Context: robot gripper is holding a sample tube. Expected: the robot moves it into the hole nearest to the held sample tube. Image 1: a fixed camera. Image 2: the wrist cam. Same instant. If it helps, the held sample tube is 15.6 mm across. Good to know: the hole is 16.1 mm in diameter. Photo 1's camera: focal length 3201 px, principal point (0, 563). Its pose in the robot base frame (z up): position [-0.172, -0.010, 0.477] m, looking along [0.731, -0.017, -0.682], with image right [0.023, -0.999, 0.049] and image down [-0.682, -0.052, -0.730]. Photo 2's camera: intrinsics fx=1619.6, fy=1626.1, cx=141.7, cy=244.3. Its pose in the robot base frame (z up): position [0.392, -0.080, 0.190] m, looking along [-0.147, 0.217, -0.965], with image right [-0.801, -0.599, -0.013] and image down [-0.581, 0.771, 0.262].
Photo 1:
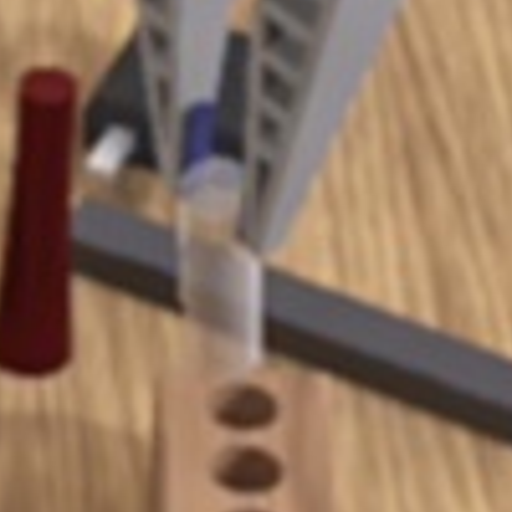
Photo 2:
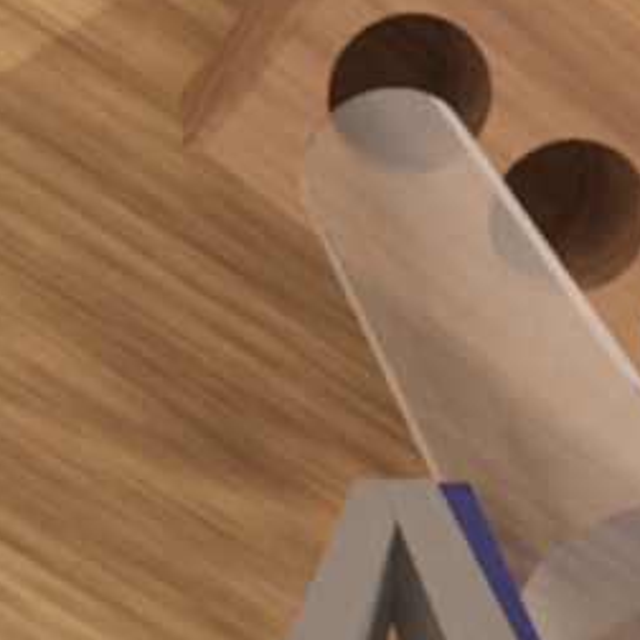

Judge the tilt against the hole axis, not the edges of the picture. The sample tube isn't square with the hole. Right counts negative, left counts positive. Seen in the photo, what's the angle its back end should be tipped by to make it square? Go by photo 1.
-5°
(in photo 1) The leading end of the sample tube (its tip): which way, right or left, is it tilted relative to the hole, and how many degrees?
Right, 5°
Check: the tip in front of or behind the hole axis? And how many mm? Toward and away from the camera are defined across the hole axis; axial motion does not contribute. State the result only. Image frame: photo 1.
1 mm behind
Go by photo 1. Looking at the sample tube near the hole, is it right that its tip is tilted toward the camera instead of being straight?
No
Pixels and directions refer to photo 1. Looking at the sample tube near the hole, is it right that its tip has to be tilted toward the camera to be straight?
Yes
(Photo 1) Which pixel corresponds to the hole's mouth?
(242, 407)
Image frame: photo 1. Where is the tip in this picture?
(222, 354)
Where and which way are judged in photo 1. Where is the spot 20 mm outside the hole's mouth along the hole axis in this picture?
(252, 334)
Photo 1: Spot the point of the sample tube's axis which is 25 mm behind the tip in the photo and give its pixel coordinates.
(220, 286)
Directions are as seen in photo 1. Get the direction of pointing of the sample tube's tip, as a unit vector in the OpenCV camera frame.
[0.08, 0.51, 0.86]
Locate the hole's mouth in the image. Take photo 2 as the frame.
(409, 95)
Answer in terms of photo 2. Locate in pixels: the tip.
(381, 163)
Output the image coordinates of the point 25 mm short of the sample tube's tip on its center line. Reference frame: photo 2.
(468, 312)
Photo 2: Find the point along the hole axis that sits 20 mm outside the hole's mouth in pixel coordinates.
(444, 136)
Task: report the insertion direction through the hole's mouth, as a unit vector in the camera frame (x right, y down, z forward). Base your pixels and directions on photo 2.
[0.01, -0.26, 0.96]
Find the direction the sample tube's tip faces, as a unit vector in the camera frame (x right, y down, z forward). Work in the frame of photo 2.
[-0.14, -0.50, 0.85]
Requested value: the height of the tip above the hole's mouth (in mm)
13
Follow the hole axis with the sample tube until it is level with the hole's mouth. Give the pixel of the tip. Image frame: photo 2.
(363, 134)
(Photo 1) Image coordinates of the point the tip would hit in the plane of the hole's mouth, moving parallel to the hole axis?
(216, 402)
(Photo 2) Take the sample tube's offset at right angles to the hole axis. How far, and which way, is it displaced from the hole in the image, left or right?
4 mm left
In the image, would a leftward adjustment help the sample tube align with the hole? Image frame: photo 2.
No
